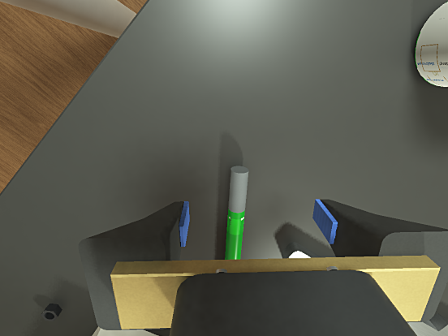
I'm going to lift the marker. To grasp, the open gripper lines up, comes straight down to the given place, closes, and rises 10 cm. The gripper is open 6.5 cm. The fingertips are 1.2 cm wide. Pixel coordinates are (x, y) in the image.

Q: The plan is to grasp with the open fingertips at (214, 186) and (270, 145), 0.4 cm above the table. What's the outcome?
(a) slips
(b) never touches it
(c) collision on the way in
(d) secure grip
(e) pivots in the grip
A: a
